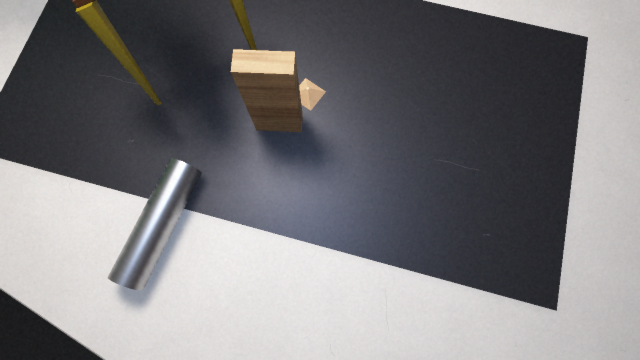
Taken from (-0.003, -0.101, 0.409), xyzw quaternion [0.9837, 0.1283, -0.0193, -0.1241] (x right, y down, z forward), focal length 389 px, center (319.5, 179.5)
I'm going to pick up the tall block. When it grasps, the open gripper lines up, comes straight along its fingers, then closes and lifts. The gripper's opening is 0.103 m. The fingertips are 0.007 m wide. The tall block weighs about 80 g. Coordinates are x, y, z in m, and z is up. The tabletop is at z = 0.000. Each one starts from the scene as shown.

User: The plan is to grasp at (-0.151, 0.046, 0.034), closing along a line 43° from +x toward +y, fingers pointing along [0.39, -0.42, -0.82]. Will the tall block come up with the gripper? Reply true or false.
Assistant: false

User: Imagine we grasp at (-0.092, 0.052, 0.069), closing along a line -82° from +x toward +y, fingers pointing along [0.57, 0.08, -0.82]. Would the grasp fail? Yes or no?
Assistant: No

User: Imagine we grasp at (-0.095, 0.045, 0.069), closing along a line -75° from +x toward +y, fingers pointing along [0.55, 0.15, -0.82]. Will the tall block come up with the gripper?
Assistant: Yes

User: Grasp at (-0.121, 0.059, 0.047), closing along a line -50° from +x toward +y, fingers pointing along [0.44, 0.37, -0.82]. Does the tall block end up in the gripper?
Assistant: No.

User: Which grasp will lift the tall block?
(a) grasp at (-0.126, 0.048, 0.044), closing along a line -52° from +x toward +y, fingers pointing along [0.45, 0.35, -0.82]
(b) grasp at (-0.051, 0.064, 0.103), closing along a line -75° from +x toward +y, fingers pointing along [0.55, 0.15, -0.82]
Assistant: (b)

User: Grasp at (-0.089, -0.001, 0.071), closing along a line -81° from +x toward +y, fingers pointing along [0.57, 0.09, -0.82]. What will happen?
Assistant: A finger hits the tall block on the way in.

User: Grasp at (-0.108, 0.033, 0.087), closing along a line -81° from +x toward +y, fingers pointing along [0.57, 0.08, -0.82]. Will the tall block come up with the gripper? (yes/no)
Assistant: yes

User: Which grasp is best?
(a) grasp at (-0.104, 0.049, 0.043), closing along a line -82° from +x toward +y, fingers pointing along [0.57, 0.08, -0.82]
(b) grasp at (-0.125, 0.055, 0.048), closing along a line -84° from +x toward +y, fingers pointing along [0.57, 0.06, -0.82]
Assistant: (a)

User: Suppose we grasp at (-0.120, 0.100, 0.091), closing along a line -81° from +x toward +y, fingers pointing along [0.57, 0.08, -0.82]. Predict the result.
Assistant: A finger hits the tall block on the way in.

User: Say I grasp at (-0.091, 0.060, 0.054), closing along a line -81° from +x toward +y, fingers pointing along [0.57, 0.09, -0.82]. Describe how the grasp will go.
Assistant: It's held firmly, and lifts cleanly.
